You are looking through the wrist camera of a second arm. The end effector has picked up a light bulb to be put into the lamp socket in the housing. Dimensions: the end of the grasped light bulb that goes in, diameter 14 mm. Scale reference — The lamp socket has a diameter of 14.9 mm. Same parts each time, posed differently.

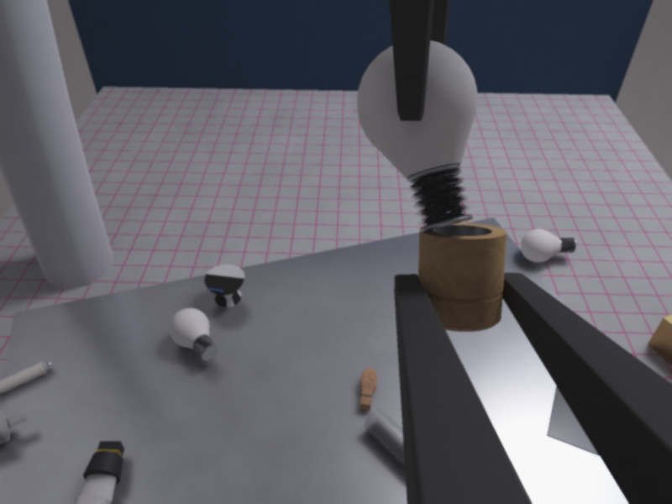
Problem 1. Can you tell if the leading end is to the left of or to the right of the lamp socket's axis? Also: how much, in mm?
Left, 3.9 mm
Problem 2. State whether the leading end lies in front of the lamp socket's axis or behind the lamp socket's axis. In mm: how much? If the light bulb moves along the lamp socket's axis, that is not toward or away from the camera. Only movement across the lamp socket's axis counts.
In front, 6.2 mm

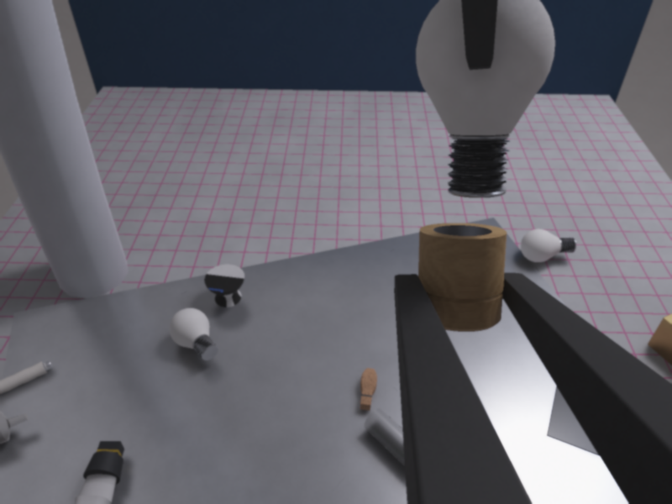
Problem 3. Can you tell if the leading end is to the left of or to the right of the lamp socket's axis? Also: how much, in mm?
Right, 2.9 mm
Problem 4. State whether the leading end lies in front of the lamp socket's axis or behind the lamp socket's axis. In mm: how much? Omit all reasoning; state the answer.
In front, 8.5 mm
